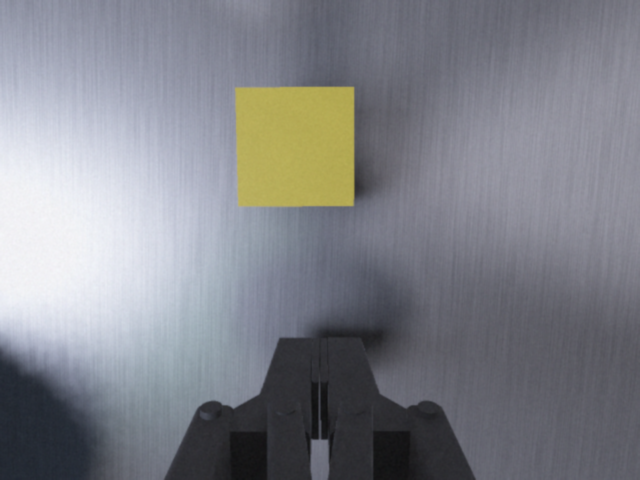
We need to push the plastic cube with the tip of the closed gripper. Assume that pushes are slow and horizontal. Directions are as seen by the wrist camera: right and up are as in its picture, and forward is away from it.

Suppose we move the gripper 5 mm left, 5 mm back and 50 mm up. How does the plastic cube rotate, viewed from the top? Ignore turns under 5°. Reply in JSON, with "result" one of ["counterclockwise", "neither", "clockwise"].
{"result": "neither"}
